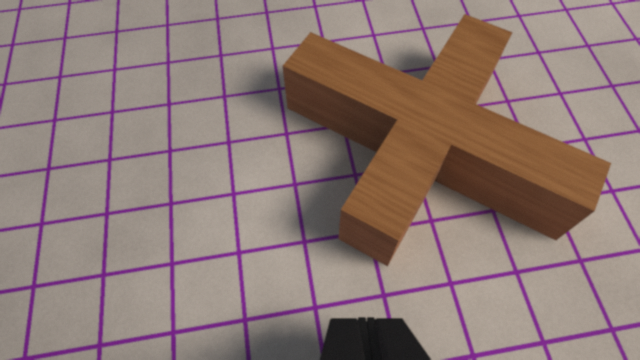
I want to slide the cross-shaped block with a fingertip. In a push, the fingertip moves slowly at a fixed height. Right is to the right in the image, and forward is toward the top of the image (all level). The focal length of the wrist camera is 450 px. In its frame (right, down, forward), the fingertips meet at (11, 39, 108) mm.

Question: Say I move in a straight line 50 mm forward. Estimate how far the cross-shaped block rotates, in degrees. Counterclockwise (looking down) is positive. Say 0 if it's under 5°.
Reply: -17

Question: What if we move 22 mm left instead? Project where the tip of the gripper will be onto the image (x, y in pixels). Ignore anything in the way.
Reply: (274, 343)

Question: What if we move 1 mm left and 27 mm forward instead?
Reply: (355, 238)

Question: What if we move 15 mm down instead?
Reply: (360, 351)
